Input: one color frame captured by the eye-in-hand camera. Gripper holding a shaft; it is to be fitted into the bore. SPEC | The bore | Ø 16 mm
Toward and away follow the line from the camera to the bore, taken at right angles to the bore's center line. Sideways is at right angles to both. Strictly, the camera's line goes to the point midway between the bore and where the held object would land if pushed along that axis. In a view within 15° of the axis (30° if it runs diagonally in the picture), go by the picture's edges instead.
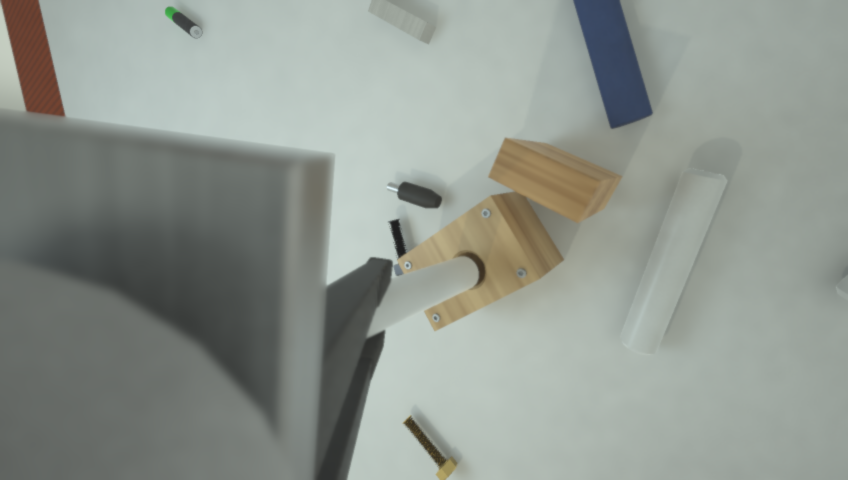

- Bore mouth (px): (468, 270)
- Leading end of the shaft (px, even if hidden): (465, 272)
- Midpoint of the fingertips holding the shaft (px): (376, 303)
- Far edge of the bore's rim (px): (454, 276)
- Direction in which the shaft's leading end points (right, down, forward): [0.55, -0.09, 0.83]
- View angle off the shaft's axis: 29.8 degrees
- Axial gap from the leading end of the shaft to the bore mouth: 2.3 mm
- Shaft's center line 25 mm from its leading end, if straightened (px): (435, 286)
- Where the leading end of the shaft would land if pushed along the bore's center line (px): (467, 270)
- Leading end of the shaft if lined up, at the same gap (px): (465, 271)
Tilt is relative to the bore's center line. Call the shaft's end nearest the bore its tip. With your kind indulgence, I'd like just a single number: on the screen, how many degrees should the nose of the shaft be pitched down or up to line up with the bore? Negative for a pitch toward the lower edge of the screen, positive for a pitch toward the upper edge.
+2.2°
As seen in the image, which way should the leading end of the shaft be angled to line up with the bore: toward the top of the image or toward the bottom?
top
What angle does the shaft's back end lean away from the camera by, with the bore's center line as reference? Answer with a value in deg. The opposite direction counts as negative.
-1.7
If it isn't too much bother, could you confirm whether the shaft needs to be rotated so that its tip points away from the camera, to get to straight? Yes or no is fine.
No
